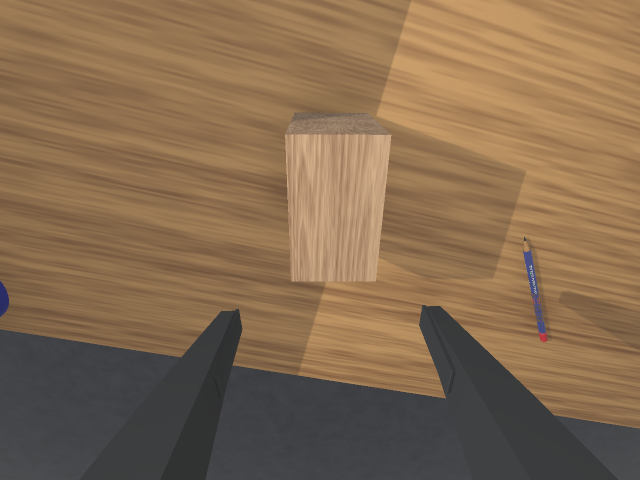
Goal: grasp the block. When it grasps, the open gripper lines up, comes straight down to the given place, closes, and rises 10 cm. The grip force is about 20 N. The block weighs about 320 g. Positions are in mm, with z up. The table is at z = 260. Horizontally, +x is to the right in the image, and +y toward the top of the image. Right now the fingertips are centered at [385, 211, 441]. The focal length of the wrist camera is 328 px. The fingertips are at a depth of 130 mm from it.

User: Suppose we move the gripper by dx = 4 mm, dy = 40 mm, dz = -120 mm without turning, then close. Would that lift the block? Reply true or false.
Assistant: true

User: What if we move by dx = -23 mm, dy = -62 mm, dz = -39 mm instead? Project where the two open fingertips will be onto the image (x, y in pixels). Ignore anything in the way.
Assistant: [227, 355] and [348, 352]

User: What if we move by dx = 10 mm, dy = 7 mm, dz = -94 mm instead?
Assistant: [284, 210] and [395, 207]

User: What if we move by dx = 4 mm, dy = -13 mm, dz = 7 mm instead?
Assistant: [251, 356] and [431, 352]

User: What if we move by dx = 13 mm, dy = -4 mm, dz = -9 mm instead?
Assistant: [276, 313] and [443, 309]
